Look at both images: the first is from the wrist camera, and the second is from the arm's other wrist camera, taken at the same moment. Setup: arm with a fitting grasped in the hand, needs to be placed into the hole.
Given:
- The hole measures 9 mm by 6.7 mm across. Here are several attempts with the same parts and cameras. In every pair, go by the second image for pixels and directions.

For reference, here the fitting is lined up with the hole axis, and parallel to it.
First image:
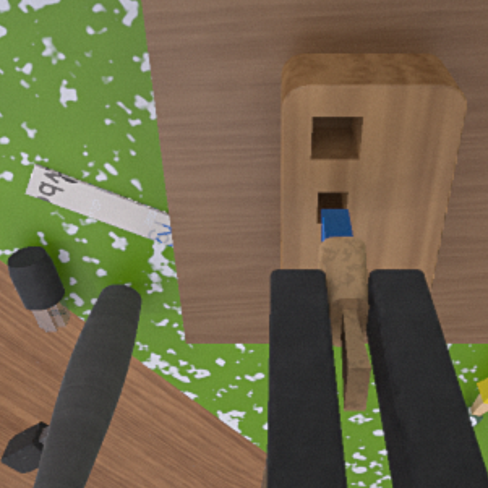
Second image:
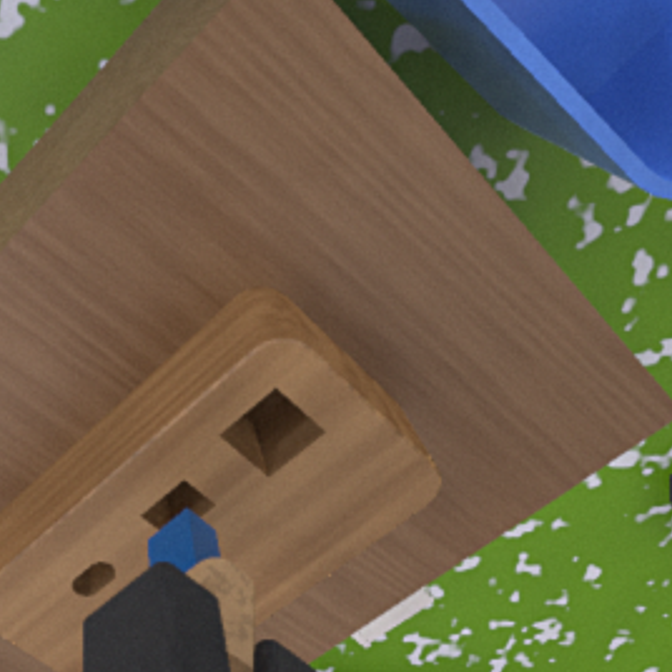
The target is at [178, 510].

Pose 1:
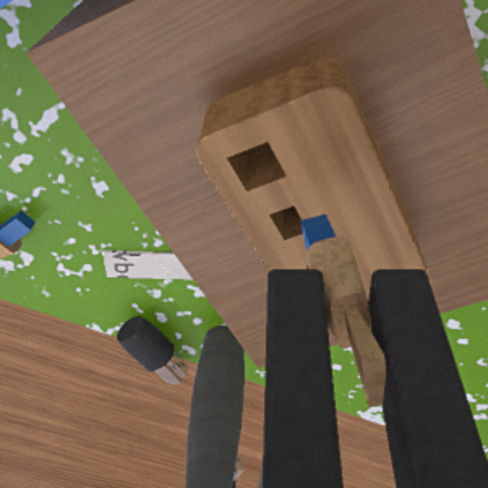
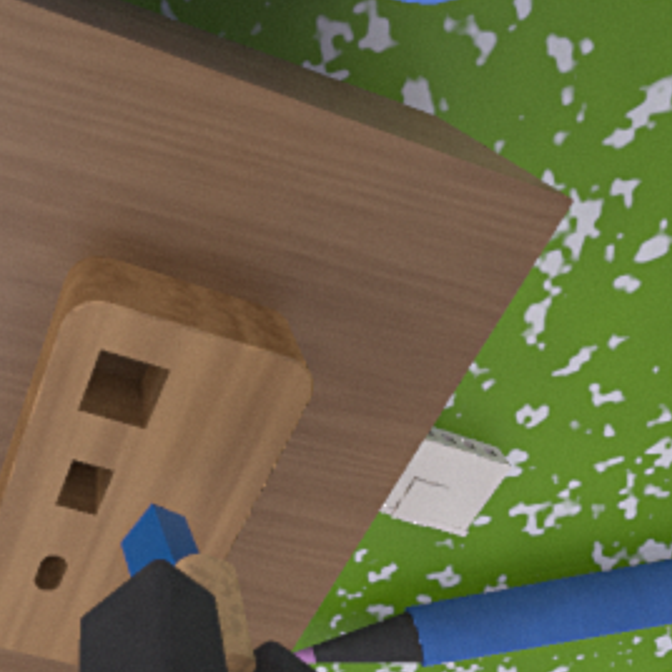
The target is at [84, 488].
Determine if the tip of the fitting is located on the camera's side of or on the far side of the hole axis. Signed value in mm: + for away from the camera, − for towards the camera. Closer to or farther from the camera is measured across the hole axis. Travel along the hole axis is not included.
-1.9

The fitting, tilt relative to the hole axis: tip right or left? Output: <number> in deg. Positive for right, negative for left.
-10

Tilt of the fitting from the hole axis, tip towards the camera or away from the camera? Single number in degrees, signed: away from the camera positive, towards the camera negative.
-4

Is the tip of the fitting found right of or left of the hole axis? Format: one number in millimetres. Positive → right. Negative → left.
9.7

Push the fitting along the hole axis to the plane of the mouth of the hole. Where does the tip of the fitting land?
[147, 476]

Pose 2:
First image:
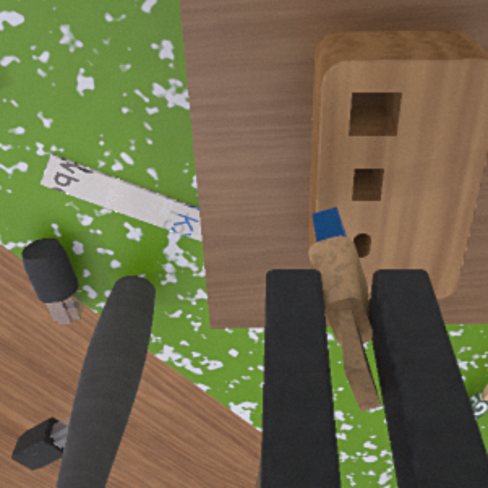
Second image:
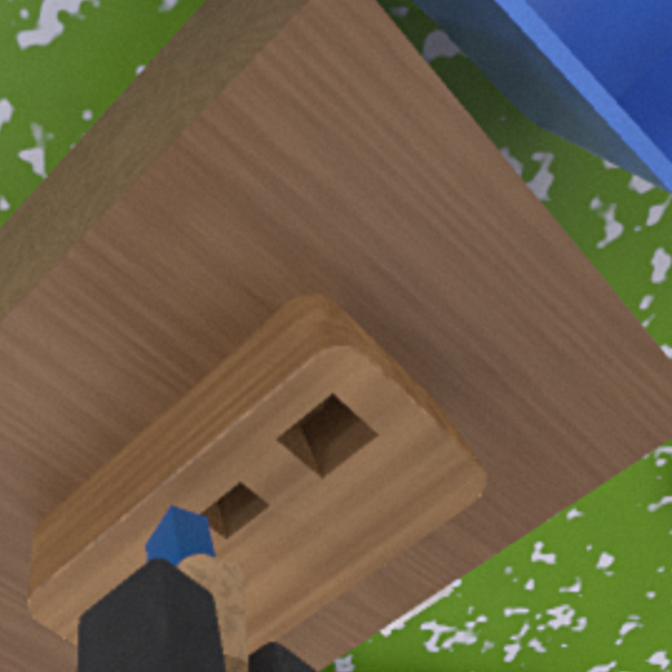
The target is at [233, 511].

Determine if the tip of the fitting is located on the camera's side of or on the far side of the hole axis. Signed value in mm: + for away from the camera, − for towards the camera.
-5.5

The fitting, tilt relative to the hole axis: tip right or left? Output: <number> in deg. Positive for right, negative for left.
-1

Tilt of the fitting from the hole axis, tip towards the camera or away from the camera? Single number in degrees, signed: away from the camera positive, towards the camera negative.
-1

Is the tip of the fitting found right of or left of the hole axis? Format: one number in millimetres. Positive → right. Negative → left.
-8.7

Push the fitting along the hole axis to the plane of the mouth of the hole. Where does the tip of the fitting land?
[170, 493]

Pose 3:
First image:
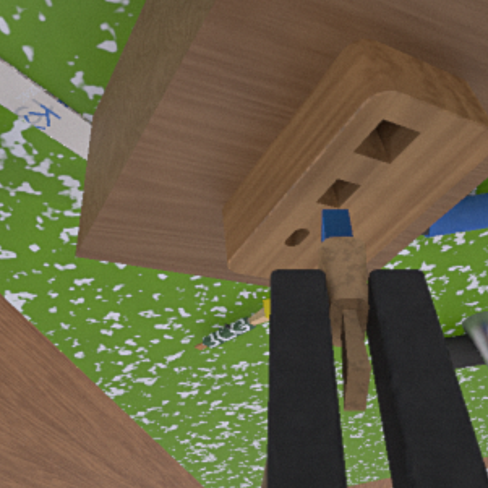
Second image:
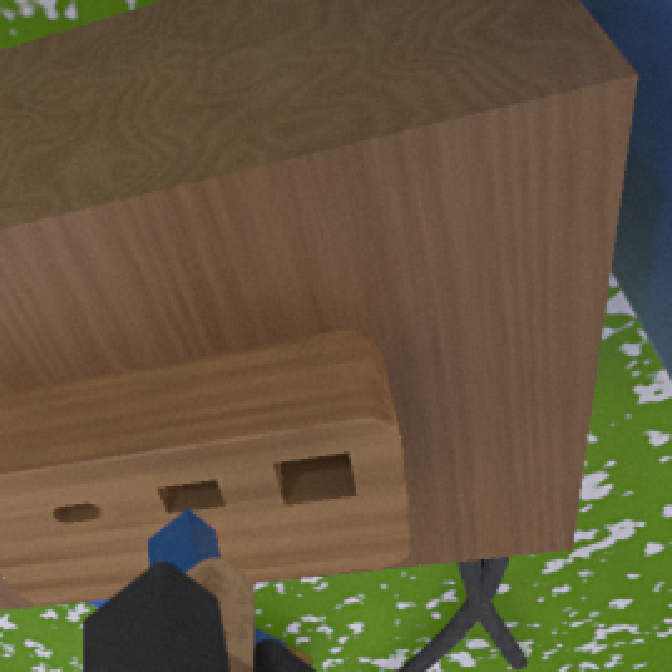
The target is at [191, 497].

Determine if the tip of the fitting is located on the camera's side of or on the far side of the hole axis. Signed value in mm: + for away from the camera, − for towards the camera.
-2.5

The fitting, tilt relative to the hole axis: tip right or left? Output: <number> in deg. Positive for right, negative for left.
-5

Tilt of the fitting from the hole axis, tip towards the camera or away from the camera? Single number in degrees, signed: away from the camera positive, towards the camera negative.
17

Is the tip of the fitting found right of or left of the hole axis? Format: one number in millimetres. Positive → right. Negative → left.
-1.5

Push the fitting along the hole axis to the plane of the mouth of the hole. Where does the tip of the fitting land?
[181, 487]
